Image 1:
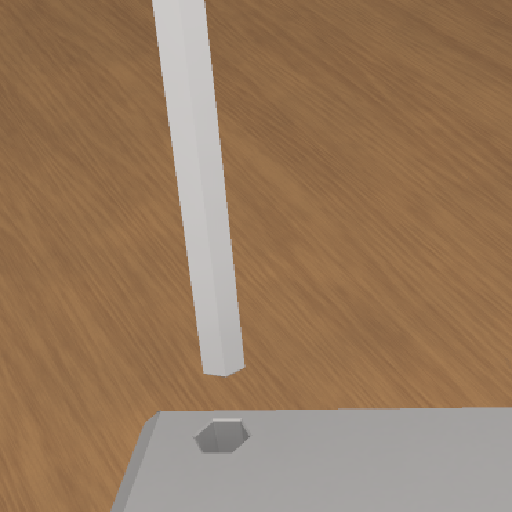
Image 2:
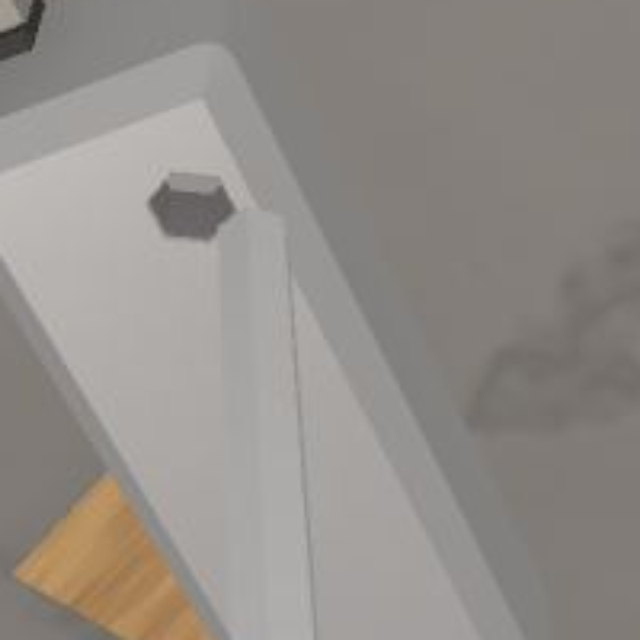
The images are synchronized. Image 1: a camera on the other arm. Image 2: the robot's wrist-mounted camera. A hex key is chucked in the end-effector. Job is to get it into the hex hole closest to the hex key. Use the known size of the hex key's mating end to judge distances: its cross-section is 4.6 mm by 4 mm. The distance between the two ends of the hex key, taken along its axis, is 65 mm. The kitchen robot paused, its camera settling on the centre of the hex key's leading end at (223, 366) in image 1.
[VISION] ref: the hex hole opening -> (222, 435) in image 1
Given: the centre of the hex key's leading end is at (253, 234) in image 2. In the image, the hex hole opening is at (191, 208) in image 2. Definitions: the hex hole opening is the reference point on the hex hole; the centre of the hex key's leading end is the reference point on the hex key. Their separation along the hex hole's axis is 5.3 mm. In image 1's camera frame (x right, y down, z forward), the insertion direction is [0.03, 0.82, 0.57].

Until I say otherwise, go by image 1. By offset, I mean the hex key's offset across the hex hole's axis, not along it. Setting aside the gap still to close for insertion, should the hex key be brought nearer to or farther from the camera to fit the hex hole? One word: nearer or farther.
nearer
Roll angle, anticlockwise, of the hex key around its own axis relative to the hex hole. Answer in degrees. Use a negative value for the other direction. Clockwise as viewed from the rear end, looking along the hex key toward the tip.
-14
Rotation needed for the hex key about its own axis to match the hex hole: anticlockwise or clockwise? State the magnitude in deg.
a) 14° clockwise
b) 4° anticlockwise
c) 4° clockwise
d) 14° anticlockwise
d
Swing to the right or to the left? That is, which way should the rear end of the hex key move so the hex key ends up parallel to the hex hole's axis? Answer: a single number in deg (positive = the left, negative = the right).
2
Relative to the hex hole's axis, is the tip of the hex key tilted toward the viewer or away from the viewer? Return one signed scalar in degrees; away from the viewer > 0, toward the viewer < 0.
-1
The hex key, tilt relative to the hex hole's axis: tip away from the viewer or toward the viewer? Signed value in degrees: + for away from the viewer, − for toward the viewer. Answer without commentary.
-1
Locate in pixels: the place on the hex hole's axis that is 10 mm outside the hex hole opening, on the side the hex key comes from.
(206, 353)
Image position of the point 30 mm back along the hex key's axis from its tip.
(186, 67)
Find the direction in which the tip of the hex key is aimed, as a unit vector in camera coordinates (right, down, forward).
[-0.01, 0.84, 0.54]
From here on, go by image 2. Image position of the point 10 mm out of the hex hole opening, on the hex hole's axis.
(185, 300)
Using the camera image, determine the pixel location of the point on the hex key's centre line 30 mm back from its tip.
(271, 573)
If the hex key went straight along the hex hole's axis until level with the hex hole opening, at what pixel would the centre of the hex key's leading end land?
(254, 187)
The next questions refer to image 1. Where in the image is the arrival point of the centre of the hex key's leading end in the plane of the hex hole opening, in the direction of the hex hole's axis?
(230, 407)
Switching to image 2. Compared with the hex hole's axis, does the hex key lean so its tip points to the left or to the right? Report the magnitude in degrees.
left, 3°
